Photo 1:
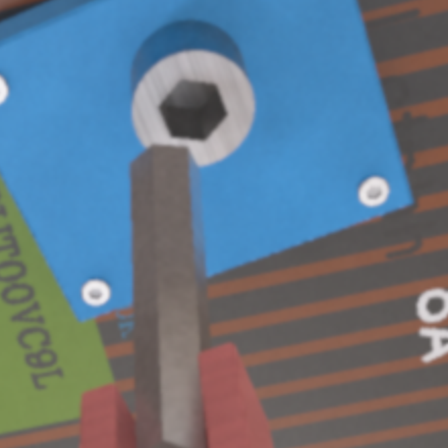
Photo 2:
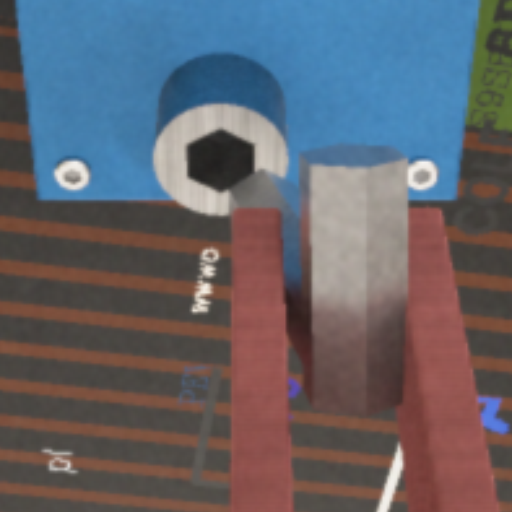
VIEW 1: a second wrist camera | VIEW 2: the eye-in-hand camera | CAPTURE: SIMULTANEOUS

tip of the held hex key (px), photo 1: (164, 162)
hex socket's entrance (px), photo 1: (193, 110)
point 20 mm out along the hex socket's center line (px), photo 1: (203, 176)
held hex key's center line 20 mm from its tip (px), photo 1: (170, 287)
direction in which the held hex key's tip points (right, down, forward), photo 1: [-0.01, -0.87, 0.49]
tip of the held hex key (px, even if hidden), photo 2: (262, 205)
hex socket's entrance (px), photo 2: (220, 161)
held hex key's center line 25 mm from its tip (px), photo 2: (302, 266)
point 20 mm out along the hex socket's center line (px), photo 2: (218, 260)
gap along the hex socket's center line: 10.4 mm
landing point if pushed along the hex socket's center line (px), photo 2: (261, 155)
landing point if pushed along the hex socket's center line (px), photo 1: (161, 129)
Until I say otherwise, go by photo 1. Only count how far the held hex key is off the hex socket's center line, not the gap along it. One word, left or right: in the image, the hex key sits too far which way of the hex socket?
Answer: left
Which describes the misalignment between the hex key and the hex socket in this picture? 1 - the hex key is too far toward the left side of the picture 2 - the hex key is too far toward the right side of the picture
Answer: 1
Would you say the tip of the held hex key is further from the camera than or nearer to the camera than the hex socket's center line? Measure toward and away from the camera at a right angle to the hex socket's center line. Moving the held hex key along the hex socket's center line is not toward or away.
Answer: further
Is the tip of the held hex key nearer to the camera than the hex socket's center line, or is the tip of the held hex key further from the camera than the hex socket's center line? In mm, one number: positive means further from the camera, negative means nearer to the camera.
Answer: +2.0
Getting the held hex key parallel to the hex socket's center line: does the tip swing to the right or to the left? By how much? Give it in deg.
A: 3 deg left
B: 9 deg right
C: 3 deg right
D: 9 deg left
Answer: A
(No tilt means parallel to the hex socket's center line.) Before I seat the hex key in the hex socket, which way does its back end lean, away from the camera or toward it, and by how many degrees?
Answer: Away from the camera, by 23 degrees.
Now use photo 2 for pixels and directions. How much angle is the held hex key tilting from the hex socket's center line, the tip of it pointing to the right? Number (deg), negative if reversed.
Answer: -9
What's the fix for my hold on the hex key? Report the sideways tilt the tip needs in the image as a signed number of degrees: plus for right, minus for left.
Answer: 9°
